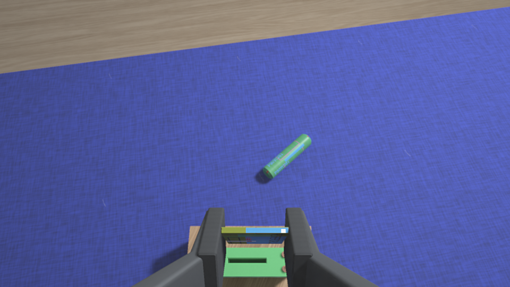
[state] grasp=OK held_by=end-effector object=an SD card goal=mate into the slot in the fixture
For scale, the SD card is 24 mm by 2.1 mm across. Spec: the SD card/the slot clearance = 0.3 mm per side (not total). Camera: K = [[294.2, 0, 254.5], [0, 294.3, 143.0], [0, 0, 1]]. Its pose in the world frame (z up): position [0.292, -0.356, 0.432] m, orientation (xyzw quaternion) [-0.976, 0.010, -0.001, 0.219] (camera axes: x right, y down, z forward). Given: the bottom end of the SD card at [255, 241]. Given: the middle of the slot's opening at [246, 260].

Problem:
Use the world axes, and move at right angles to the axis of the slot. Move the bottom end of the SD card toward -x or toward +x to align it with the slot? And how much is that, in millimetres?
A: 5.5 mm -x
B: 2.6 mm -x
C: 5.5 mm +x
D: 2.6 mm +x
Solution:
A
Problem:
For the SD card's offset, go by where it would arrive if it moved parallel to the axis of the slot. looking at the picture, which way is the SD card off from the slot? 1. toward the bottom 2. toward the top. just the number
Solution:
2
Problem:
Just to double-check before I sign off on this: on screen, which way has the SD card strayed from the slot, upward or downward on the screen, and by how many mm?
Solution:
Upward, 4.0 mm
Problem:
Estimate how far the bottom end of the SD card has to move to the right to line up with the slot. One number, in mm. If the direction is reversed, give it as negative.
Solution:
-5.4
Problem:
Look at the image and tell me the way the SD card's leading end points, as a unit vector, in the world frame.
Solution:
[0.00, 0.00, -1.00]
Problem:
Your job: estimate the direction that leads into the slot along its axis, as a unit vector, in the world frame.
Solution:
[0.00, 0.00, -1.00]
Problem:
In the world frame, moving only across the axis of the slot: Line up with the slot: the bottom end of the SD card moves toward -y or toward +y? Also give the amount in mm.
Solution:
-y, 3.9 mm
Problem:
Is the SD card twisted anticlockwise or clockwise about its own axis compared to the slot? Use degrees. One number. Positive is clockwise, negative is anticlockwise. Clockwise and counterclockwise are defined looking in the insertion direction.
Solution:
0
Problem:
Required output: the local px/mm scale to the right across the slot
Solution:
1.6
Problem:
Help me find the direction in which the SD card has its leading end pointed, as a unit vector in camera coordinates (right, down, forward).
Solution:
[0.00, 0.43, 0.90]
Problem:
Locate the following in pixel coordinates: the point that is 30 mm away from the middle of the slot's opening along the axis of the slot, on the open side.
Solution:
[245, 256]
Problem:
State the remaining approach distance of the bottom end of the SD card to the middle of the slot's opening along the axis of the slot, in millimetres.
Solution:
Unclear when looking along the axis: roughly 52 to 73 mm. A look from the side would help.
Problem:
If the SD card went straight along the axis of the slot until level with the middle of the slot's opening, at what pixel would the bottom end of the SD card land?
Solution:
[255, 254]
